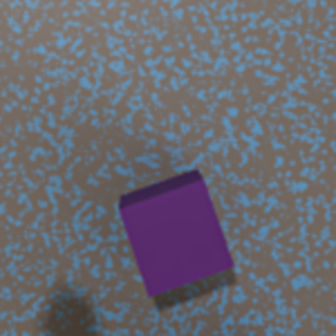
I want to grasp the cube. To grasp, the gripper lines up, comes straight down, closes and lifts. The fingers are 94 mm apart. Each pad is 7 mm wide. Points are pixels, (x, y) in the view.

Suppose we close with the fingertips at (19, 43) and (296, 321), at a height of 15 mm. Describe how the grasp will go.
It's held firmly, and lifts cleanly.
